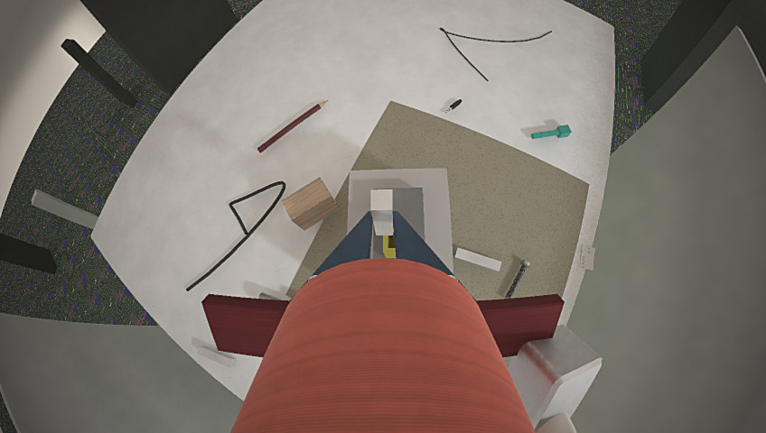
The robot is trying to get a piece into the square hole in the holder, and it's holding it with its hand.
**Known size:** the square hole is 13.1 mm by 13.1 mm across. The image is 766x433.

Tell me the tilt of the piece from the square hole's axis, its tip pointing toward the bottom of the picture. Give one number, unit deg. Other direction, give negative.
0.7

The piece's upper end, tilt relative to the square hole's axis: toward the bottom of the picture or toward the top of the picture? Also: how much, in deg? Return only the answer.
0.7 deg up

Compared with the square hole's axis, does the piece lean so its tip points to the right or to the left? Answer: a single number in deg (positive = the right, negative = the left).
-2.3

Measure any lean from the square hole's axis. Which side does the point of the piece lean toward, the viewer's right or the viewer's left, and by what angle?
The viewer's left, 2.3°

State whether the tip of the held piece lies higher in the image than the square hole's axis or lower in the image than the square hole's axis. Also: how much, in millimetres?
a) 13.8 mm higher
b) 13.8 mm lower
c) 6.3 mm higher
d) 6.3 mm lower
c

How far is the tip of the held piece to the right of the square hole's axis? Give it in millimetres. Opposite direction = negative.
-8.2

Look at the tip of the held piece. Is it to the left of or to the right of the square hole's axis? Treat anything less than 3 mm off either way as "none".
Left
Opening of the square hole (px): [396, 239]
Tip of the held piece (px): [384, 227]
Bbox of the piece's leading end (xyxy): [376, 219, 392, 235]
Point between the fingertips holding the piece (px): [383, 214]
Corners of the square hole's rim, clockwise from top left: [387, 232], [404, 231], [404, 247], [387, 248]
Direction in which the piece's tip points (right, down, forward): [0.03, 0.30, 0.95]
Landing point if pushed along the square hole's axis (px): [385, 232]
